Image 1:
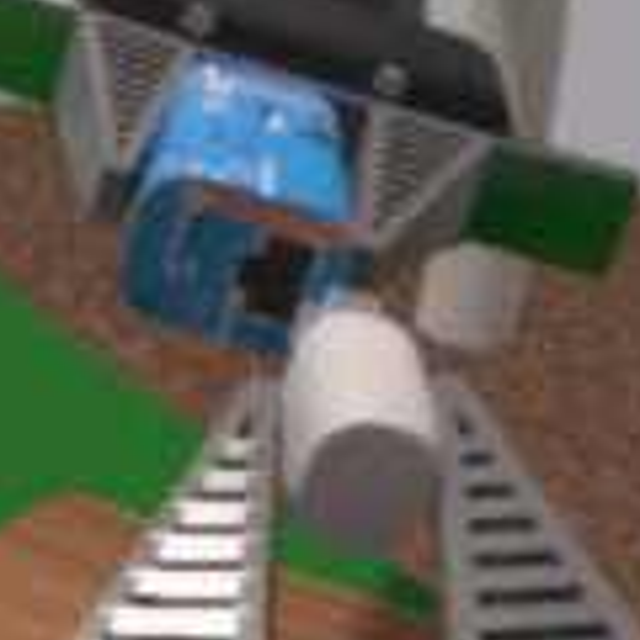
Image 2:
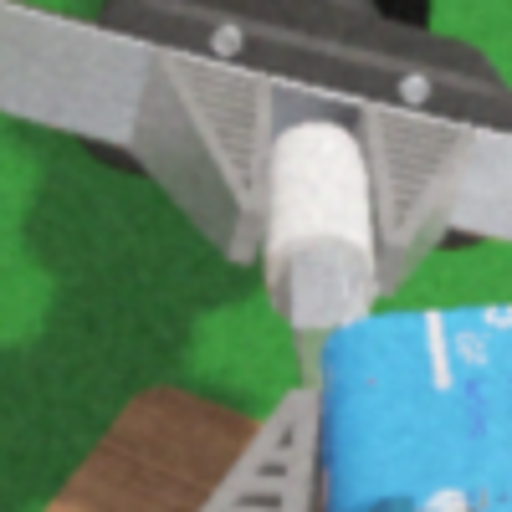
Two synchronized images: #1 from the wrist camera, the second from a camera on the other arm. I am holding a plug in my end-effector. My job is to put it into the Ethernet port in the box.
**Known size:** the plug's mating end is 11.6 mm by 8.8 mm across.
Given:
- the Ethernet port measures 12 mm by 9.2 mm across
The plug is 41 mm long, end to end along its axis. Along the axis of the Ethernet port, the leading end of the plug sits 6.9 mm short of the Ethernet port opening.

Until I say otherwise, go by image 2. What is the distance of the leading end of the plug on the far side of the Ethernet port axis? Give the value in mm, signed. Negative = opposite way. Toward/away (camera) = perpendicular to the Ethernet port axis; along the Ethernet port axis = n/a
1.8
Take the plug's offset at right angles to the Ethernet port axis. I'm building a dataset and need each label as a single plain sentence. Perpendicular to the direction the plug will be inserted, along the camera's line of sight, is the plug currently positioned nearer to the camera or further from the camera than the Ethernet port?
It is positioned further from the camera.
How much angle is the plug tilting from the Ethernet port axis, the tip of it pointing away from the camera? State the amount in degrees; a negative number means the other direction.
2
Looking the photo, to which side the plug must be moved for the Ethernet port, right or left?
Right
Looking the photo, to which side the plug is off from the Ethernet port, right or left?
Left
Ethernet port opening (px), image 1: (279, 279)
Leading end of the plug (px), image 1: (339, 330)
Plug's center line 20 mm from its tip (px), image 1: (351, 400)
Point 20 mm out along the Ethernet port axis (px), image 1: (281, 348)
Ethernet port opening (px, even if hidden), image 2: (394, 382)
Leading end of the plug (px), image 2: (323, 359)
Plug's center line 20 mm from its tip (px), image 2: (319, 257)
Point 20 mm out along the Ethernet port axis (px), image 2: (383, 279)
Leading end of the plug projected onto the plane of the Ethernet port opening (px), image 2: (325, 396)
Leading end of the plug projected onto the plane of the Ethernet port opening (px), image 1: (337, 308)
